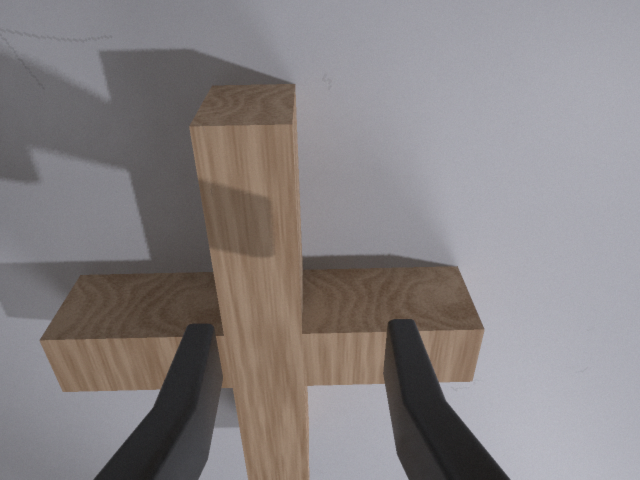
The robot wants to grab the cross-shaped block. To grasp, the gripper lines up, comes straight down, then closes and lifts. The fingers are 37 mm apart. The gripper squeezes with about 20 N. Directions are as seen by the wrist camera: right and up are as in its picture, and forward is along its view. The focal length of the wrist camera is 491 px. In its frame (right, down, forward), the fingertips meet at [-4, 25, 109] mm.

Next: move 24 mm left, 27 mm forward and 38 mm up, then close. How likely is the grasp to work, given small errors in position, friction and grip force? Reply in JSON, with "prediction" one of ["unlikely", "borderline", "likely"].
{"prediction": "unlikely"}
